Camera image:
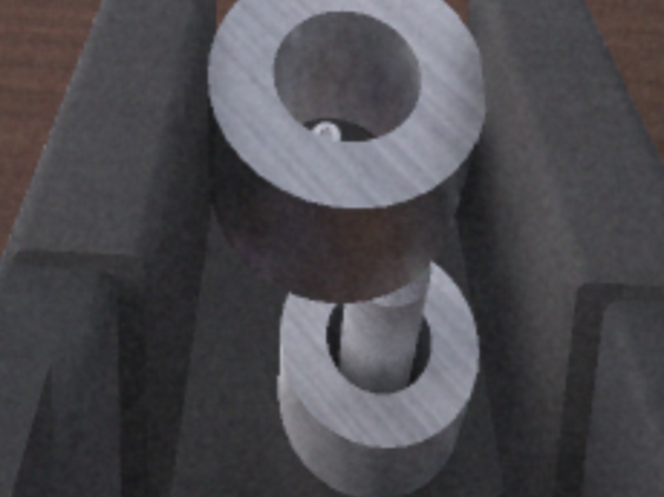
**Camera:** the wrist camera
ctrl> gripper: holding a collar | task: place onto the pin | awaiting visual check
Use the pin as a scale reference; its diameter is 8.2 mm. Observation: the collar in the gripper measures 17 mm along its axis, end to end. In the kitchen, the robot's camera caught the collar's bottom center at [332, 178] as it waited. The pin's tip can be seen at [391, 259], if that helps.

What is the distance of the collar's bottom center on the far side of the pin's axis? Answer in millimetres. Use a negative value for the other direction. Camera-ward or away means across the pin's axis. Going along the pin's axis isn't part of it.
-2.2
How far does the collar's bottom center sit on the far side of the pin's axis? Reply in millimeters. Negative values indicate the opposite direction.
-2.2
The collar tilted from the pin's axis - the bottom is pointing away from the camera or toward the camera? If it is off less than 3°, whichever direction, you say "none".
none
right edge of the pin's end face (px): [418, 264]
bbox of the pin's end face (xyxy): [364, 232, 418, 286]
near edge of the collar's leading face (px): [314, 302]
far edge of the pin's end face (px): [393, 233]
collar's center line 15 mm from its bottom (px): [345, 87]
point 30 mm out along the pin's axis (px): [417, 90]
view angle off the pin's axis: 26°
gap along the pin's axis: 17.8 mm
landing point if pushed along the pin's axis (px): [325, 269]
